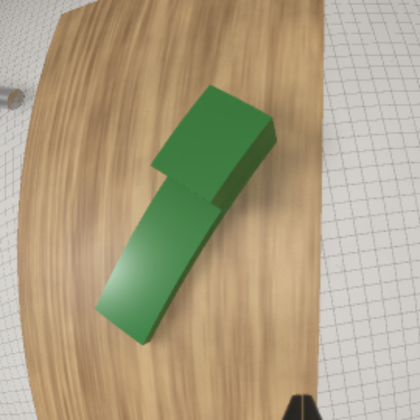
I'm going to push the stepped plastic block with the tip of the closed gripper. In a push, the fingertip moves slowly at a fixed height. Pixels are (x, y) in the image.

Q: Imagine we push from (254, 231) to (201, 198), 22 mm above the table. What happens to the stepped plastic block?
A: It slides along with almost no turn.

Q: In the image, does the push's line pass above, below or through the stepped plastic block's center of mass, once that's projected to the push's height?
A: Through it
